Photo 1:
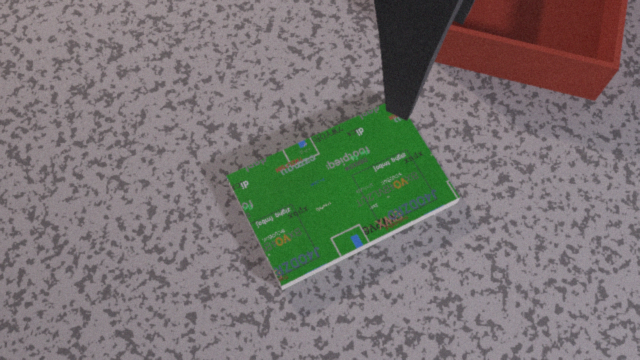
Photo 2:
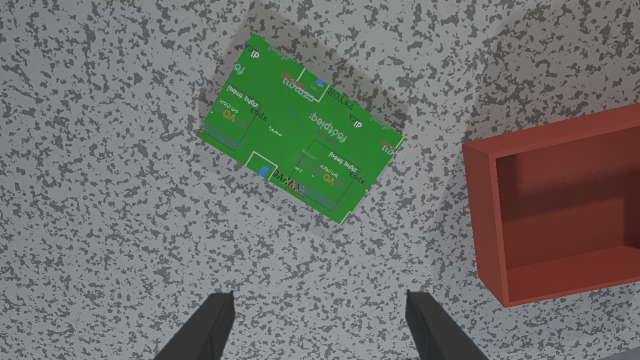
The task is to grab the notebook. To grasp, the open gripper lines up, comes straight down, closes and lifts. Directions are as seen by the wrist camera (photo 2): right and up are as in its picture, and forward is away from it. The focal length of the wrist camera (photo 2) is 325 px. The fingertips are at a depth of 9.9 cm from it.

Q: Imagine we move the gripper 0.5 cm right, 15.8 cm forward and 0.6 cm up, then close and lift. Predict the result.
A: It slips out as the fingers close.

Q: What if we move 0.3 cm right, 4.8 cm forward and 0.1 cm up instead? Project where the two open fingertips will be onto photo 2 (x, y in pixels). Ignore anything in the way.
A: (269, 261) and (384, 260)

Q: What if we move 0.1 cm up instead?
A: (234, 302) and (405, 301)
